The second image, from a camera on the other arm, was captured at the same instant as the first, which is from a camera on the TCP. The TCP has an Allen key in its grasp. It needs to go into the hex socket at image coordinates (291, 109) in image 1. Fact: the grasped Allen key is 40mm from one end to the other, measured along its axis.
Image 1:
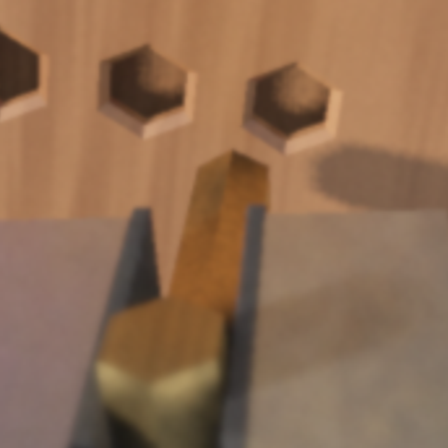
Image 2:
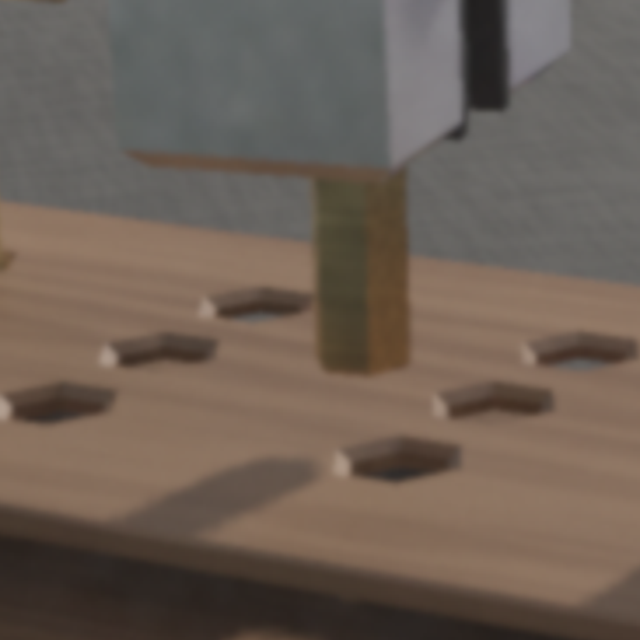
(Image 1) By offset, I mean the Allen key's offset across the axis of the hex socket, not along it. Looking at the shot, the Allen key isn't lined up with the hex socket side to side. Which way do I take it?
Right

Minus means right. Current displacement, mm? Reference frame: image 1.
5 mm

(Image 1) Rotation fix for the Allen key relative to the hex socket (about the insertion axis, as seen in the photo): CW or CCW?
CW

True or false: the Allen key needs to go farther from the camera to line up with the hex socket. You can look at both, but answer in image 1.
False

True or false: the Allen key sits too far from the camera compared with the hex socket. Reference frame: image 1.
True

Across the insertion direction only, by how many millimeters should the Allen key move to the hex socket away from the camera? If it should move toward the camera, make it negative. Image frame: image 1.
-5 mm
